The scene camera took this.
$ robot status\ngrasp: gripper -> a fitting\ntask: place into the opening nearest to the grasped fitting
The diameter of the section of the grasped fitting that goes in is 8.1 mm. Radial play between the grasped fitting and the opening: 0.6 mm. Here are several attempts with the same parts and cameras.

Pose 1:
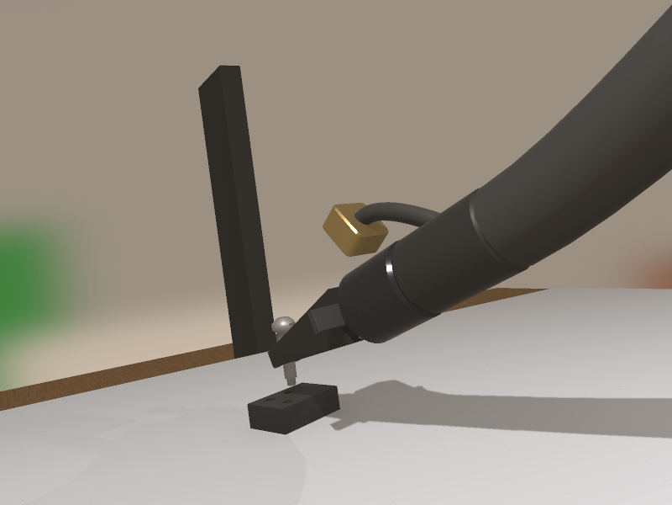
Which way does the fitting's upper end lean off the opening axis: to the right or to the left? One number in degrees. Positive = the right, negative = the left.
0
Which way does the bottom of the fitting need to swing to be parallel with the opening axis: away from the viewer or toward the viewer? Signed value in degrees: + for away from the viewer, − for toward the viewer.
0
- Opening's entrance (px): (288, 392)
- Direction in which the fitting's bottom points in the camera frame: [0.13, 0.99, 0.03]

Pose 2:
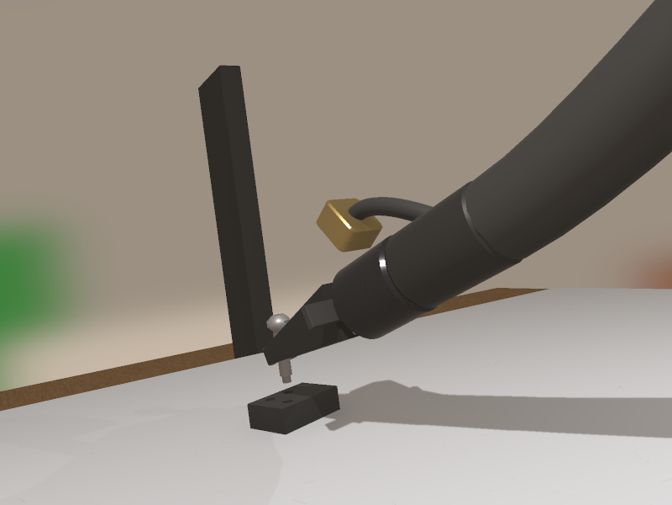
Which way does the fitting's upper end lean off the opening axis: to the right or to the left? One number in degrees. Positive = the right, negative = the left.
0
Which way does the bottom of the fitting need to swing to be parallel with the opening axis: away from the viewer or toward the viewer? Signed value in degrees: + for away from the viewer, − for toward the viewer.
0
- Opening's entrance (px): (288, 392)
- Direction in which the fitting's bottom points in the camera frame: [0.13, 0.99, 0.03]

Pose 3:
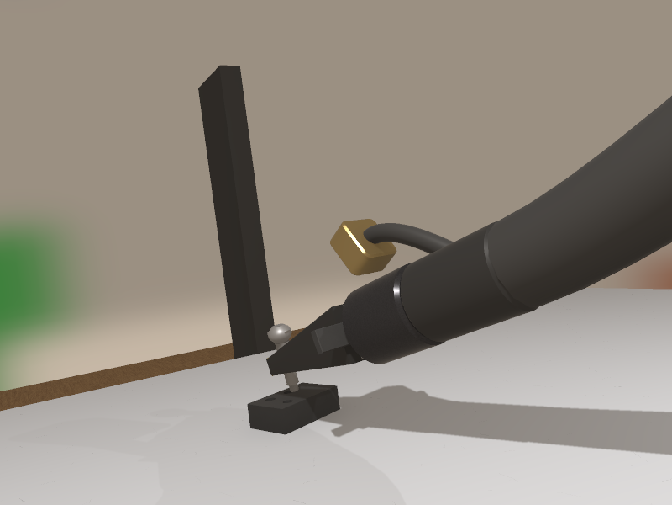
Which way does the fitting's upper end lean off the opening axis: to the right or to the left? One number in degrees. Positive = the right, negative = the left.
-7
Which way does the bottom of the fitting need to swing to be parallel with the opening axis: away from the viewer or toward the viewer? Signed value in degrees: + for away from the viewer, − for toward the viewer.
-5
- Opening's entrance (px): (288, 392)
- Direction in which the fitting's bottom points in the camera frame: [0.23, 0.96, 0.12]

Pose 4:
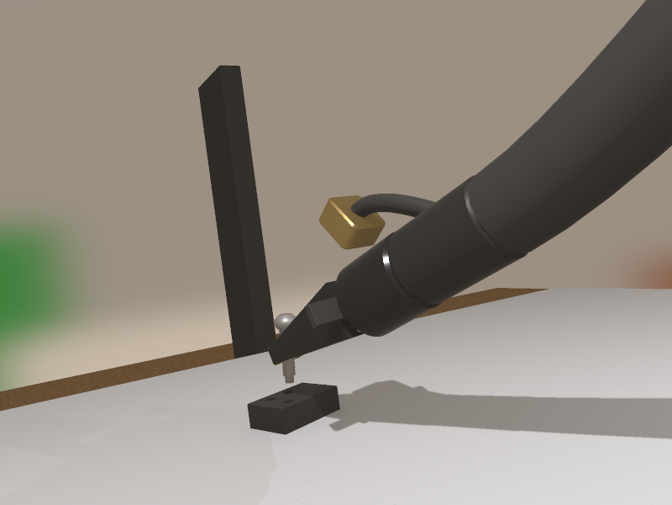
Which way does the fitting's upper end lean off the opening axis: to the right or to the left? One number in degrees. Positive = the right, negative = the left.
+4
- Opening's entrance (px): (288, 392)
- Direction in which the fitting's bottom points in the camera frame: [0.06, 1.00, 0.03]
